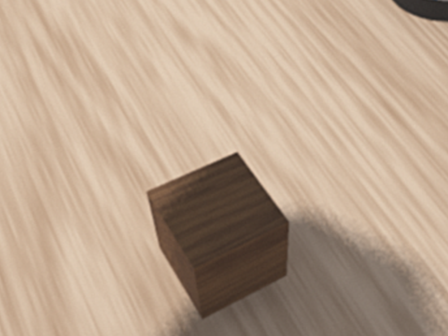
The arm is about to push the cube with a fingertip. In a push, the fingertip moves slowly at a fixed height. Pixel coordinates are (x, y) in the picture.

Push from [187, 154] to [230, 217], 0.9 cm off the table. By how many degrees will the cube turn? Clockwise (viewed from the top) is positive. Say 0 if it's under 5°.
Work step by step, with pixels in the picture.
In the picture, it goes mostly down.
The center of mass is at [219, 235]. Projected to the push's height, it's at [221, 250].
The push's line passes right of the center of mass.
Pushing down, right of the center of mass, turns it clockwise.
Answer: 22
